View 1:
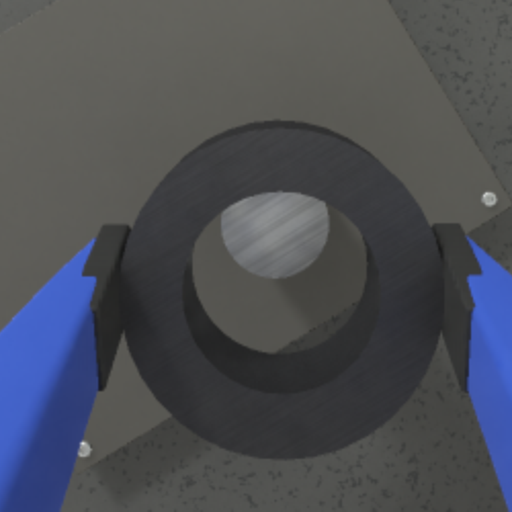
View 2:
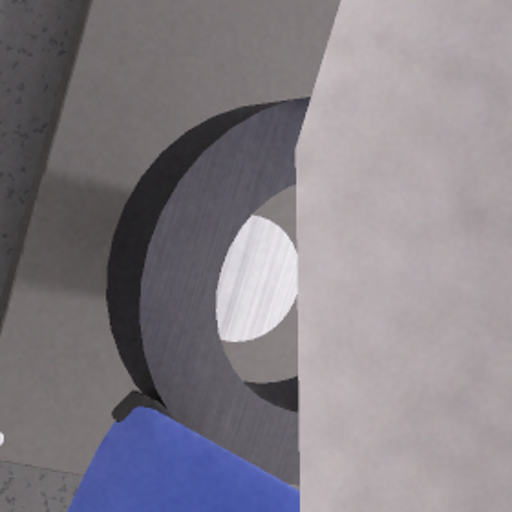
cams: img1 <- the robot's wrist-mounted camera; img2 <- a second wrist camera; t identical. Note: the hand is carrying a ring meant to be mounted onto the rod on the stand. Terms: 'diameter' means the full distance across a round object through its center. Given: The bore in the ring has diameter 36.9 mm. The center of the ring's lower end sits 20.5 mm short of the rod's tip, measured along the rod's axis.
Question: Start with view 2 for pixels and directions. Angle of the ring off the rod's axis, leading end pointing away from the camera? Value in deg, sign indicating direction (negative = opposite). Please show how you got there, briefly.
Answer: If it were straight, the ring would be seen about 28° from end-on
It's seen about 27° from end-on
Its back end leans 28 - 27 = 1° towards the camera, so its leading end points away from the camera
So: 1
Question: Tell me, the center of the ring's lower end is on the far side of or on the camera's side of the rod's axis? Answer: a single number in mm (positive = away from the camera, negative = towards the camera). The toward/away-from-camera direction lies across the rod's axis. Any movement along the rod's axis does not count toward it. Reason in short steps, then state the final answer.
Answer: Leading end at (272, 281), rod at (241, 279)
Gap along the axis ≈ 20.5 mm
Pushed straight on, it lands at (226, 264)
Its miss has a component of 19.1 px towards the camera
Scale that way ≈ 4.56 px/mm
Offset = 19.1 / 4.56 = 4.2 mm
So: -4.2
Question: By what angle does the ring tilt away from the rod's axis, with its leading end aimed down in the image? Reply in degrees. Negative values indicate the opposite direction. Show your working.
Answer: Leading end at (272, 281)
10 mm back along its center line: (299, 289)
If it were straight, that would be at (299, 290)
The difference has a component of 1.3 px up in the image
At about 6.13 px/mm, that's 1.3 / 6.13 = 0.2 mm
Its back end leans asin(0.2 / 10) = 1° that way, so its leading end points down in the image
So: 1
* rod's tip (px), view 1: (275, 223)
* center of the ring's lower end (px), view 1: (279, 264)
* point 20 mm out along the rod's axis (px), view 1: (277, 242)
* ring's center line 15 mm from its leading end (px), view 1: (280, 285)
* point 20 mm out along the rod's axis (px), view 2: (287, 296)
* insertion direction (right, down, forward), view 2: [-0.29, -0.21, 0.94]
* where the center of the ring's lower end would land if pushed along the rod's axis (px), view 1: (276, 242)
